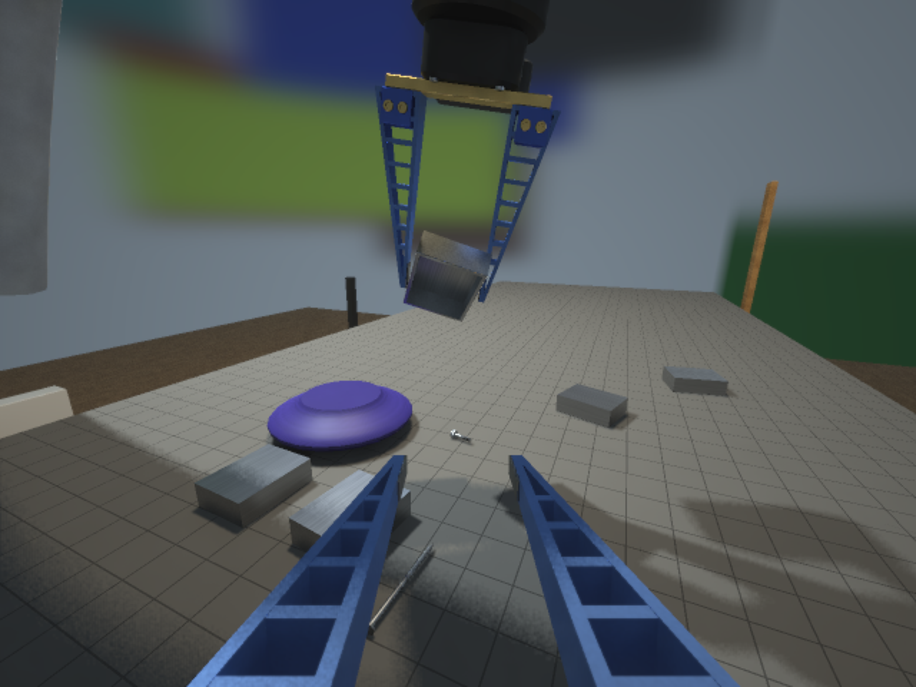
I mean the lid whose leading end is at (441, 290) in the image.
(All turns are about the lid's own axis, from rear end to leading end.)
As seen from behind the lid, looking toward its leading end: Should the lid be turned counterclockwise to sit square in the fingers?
No
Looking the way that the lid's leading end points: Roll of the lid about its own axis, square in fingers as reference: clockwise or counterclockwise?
Counterclockwise
